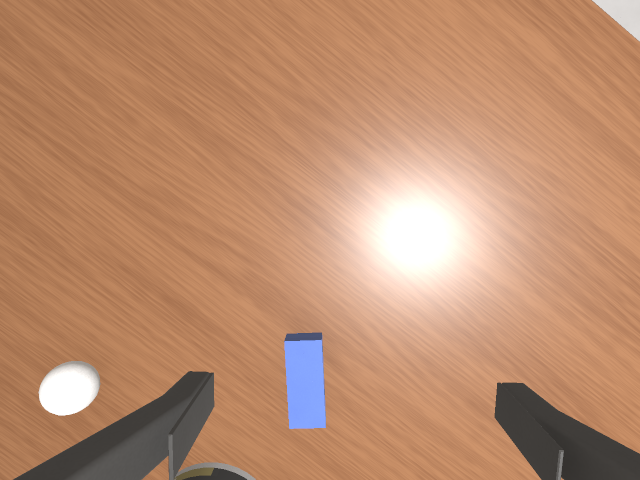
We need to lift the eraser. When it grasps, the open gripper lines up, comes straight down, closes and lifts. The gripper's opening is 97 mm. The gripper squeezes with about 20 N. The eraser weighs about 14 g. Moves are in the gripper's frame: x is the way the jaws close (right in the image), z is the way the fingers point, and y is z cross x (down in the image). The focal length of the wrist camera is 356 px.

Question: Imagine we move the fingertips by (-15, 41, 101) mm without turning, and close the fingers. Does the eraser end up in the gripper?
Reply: Yes

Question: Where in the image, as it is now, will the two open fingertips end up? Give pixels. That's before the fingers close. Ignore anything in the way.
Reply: (241, 365) and (392, 371)

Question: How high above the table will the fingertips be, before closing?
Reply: 8 mm

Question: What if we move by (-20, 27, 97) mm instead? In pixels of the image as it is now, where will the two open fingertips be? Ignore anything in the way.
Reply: (233, 347) and (387, 352)

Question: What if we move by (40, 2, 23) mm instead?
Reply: (329, 367) and (569, 375)
